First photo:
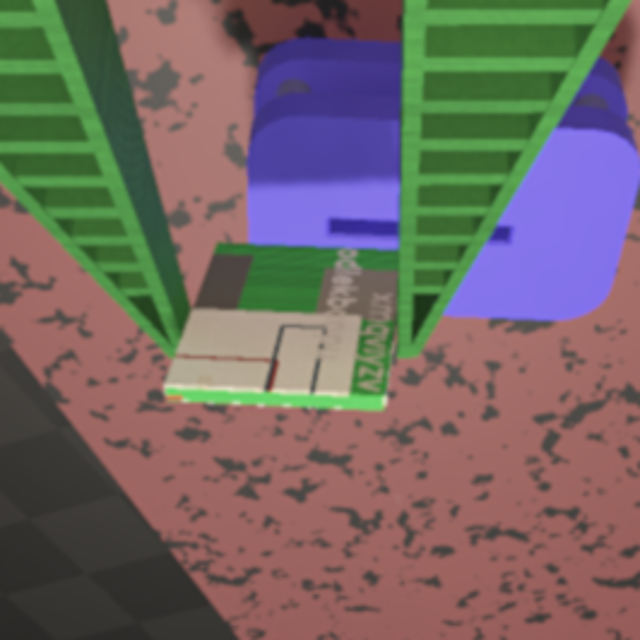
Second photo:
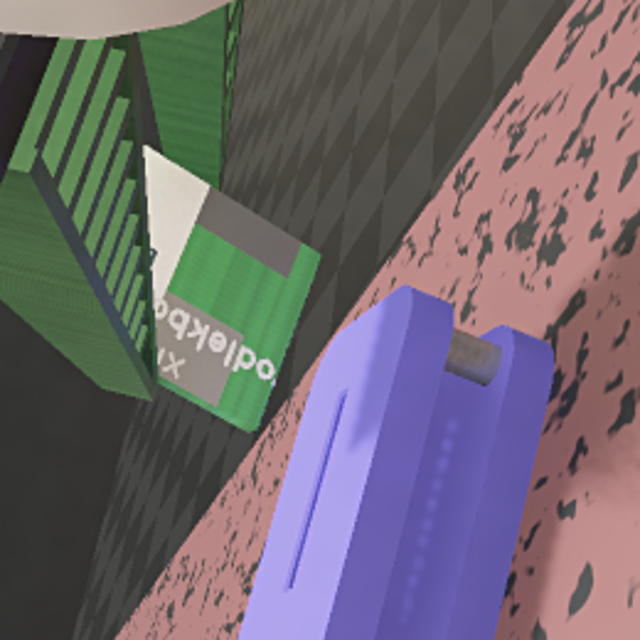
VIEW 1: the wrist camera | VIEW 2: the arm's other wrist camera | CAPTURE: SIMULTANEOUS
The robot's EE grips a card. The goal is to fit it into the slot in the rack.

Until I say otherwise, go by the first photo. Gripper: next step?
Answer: Tilt the card's tail end 5° to the right and 11° away from the viewer, pivoting on its leading end. Twist it 4° clockwise, as seen from its tail end. Shift the card 14 mm to the right and 4 mm away from the viewer. Then push it straight in.
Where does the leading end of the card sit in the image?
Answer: (310, 252)
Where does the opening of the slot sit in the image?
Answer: (420, 231)
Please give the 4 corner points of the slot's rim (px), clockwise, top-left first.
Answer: (329, 219), (511, 228), (508, 243), (329, 235)
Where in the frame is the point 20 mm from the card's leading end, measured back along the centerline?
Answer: (289, 337)
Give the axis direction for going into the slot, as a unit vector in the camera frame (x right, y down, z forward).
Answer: [0.00, -0.75, 0.66]
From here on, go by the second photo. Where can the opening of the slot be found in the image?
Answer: (316, 488)
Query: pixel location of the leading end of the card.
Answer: (287, 342)
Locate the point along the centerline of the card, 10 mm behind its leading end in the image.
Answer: (216, 300)
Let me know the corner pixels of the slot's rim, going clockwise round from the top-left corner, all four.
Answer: (338, 395), (346, 390), (291, 587), (284, 589)
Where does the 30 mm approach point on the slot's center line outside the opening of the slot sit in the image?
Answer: (75, 400)
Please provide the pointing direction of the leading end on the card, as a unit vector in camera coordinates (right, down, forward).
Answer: [0.82, 0.46, 0.34]
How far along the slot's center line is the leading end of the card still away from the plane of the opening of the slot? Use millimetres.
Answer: 9 mm
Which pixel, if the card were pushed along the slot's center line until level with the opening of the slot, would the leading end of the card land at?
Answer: (357, 369)
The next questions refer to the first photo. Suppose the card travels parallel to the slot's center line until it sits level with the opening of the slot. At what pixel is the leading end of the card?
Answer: (313, 207)
